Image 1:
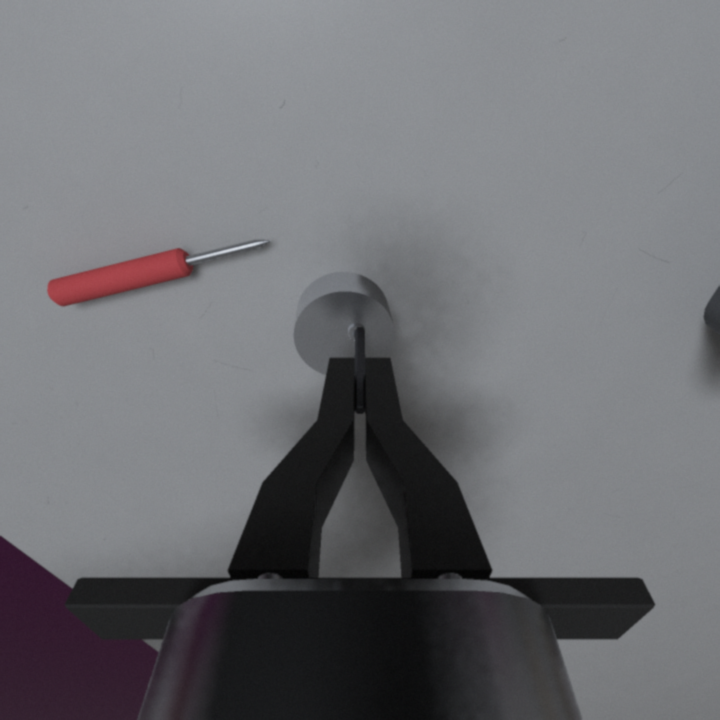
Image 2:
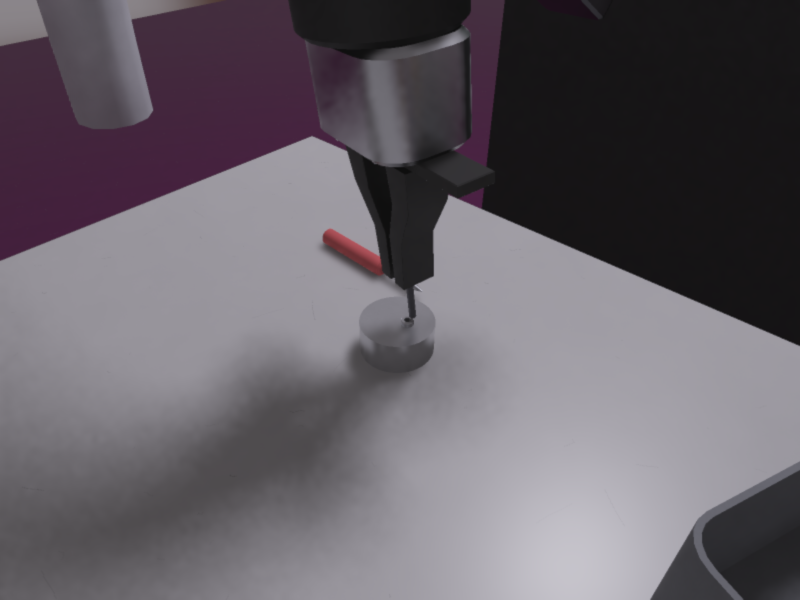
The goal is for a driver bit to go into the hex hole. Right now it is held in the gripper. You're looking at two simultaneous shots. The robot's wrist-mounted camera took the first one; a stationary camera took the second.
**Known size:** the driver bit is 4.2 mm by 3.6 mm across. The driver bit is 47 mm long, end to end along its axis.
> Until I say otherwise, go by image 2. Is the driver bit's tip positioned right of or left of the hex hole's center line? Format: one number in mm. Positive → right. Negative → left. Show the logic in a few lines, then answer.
Tip at (412, 316), hex hole at (407, 319)
Gap along the axis ≈ 1.9 mm
Pushed straight in, it lands at (412, 319)
Its miss has a component of 5.3 px right
Scale that way ≈ 1.72 px/mm
Offset = 5.3 / 1.72 = 3.1 mm
So: 3.1
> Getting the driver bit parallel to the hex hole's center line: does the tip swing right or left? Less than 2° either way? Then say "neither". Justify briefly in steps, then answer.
Tip at (412, 316)
10 mm back along its center line: (411, 303)
If it were straight, that would be at (413, 303)
The difference has a component of 1.8 px left
At about 1.76 px/mm, that's 1.8 / 1.76 = 1.0 mm
Its rear end leans asin(1.0 / 10) = 6° that way, so its tip points right
So: Left
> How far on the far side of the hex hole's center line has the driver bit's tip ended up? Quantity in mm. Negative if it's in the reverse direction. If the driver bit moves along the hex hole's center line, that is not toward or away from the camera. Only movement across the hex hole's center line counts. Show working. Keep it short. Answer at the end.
Image 2: tip at (412, 316), hex hole at (407, 319)
Image 1: tip at (360, 330), hex hole at (356, 333)
Let g be the gap along the axis, d the offset away from image 2's camera, and s the offset to the right in image 2
s ≈ 3.1 mm
In image 2 it looks 1.9 mm out along the axis: 0.76 g + 0.65 d = 1.9
In image 1 it looks -1.4 mm out along the axis: 0.52 g - 0.55 d - 0.65 s = -1.4
Solving: g = 1.9 mm, d = 0.7 mm
So: 0.7
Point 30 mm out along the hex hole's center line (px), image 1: (361, 374)
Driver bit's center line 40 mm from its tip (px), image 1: (360, 395)
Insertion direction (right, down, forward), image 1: [-0.06, -0.57, 0.82]
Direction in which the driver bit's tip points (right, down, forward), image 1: [0.00, -0.63, 0.78]
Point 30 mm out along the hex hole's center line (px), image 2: (408, 278)
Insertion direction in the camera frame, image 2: [-0.01, 0.78, 0.63]
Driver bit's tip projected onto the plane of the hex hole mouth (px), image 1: (359, 327)
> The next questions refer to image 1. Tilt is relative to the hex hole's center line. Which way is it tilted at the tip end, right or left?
right
